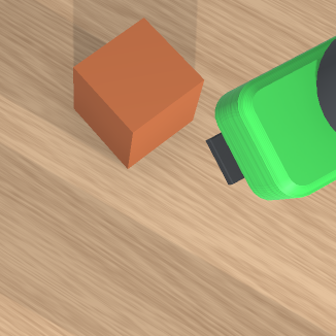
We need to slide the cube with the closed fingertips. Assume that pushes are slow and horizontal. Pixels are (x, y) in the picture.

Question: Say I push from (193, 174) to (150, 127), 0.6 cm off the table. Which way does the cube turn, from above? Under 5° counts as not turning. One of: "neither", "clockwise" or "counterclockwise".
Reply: neither
